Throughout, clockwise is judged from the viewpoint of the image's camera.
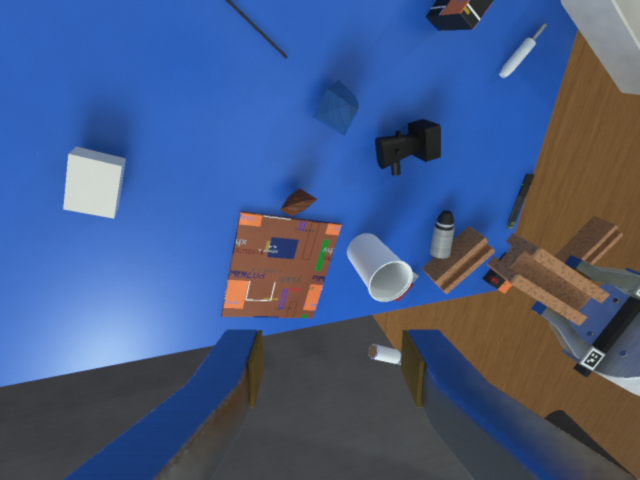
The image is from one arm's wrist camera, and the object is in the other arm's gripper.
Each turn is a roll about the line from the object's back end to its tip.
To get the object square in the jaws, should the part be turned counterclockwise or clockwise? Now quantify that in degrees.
6.6° counterclockwise
